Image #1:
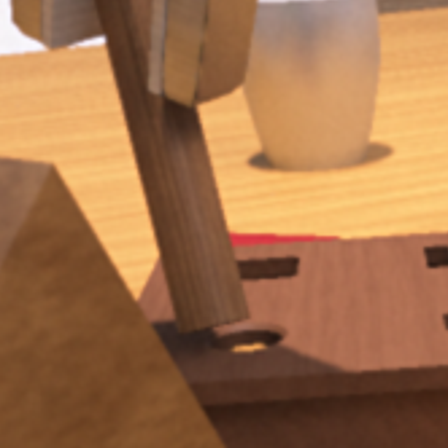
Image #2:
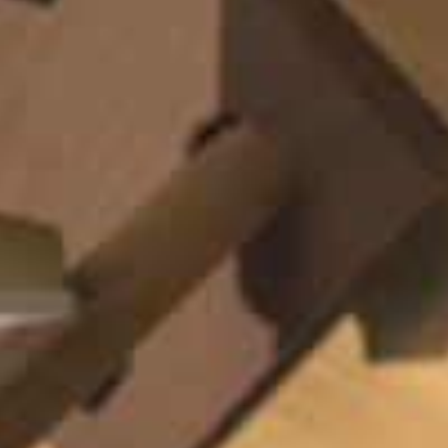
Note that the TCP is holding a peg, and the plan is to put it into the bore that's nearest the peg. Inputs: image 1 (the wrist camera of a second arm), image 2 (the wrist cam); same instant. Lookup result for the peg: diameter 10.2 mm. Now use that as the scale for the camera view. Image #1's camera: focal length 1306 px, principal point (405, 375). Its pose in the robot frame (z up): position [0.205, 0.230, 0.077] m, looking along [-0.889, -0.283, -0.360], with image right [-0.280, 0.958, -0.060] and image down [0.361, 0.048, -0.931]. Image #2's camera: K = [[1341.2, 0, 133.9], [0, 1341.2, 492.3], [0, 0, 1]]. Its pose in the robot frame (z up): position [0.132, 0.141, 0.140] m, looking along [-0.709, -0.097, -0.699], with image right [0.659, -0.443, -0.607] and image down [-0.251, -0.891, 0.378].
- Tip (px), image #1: (215, 326)
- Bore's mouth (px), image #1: (246, 336)
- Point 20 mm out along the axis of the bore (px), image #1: (231, 201)
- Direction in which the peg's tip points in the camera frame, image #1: [0.24, 0.97, 0.04]
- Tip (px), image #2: (252, 168)
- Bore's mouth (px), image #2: (224, 167)
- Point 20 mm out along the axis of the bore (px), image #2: (113, 208)
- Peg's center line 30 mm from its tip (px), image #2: (74, 335)
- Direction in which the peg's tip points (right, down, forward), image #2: [0.61, -0.65, 0.45]
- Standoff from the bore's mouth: 0.003 m
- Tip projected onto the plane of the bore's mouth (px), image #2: (269, 161)
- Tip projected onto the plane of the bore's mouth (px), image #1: (218, 349)

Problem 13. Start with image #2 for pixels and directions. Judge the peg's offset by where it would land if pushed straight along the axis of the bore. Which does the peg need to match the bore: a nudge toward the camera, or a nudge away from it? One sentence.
It needs a nudge away from the camera.

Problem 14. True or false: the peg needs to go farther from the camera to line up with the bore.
True

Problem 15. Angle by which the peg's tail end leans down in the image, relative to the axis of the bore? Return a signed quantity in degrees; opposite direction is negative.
17

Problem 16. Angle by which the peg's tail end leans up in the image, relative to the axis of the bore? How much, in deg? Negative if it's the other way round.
-17

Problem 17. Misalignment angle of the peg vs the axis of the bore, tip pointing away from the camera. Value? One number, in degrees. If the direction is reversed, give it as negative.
-13

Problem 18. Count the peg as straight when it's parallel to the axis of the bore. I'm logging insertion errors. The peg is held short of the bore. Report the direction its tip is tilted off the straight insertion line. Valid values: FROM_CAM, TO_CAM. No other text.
TO_CAM
